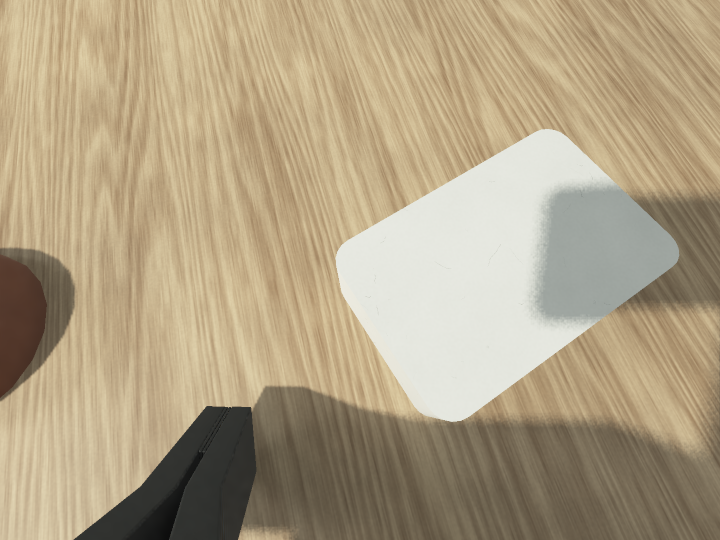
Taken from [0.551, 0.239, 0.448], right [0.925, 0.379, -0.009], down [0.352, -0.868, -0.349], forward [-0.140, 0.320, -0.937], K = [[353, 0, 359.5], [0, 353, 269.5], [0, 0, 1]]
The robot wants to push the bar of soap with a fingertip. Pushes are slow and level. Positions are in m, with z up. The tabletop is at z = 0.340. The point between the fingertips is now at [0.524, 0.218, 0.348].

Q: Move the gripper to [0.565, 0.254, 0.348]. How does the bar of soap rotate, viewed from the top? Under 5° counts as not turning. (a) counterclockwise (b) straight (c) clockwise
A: a
